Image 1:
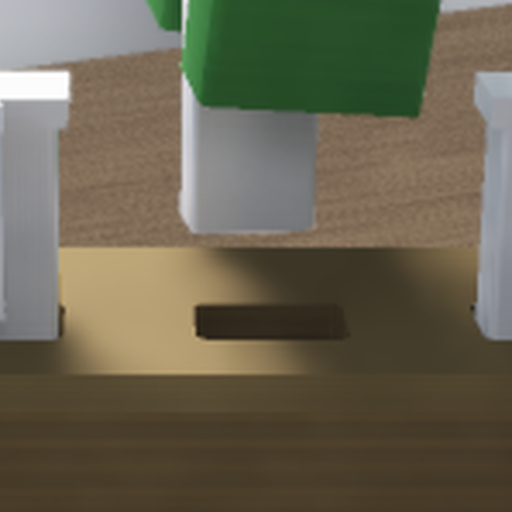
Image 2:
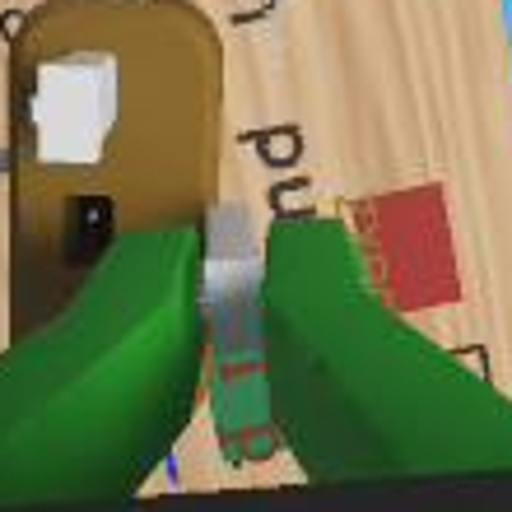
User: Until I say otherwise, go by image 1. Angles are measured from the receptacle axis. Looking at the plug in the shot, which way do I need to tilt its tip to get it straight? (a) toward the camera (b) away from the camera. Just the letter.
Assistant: b

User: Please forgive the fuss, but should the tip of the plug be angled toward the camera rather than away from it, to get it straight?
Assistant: No

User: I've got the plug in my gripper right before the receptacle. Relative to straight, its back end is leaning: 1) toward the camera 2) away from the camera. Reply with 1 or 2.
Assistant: 2

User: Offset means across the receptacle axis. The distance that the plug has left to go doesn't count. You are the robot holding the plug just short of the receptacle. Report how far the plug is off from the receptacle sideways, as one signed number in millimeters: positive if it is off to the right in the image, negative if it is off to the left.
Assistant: -1.7 mm

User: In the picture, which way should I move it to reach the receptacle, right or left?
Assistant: right

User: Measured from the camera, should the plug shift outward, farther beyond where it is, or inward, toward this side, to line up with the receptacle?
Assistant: Inward

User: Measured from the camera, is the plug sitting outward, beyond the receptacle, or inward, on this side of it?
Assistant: Outward
